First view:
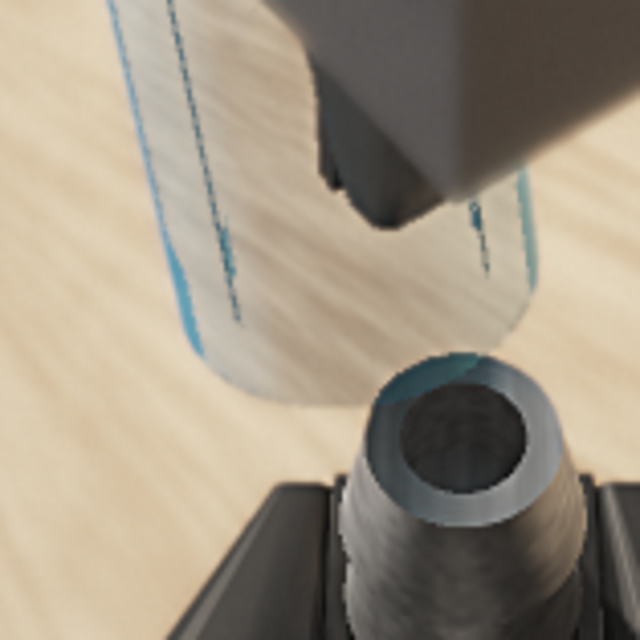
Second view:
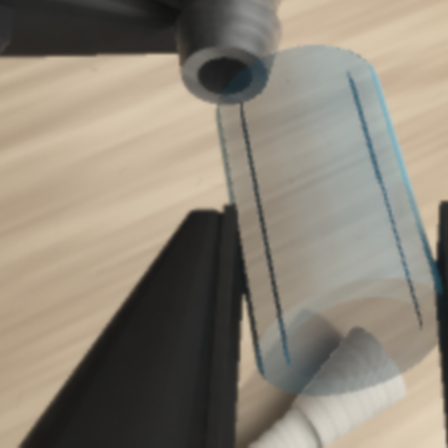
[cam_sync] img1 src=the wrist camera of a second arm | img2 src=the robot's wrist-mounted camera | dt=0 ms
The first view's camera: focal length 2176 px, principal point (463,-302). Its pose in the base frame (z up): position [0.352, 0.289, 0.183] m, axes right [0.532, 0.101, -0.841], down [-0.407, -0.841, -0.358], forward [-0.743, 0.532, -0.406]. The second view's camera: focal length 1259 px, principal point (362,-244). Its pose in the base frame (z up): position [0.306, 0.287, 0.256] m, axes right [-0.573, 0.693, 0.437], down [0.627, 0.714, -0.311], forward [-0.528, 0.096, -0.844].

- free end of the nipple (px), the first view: (463,436)
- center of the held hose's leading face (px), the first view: (359,276)
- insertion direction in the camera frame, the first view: [0.00, 0.79, 0.61]
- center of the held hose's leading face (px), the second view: (298,101)
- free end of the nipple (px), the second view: (224,76)
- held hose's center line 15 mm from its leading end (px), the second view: (329,232)
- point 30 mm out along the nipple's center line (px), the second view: (200,361)
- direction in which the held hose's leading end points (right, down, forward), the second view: [-0.22, -0.56, 0.80]
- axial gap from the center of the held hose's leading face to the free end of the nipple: 3.6 mm
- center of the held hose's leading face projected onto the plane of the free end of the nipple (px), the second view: (299,73)
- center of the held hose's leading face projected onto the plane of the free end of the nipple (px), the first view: (362,325)
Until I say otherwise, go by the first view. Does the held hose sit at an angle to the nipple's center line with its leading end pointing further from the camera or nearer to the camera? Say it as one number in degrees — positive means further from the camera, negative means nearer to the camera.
-10
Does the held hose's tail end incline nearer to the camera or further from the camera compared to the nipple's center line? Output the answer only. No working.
further
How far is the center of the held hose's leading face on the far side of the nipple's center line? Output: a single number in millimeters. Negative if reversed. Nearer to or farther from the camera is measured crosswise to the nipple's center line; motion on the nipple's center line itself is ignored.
6.1
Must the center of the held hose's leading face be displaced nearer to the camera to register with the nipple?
yes
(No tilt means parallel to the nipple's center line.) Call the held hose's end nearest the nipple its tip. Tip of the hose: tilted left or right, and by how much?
Right by 6°
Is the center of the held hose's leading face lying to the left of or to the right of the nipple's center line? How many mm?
4.4 mm left
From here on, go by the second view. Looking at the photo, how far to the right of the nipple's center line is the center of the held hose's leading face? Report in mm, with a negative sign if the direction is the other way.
7.5
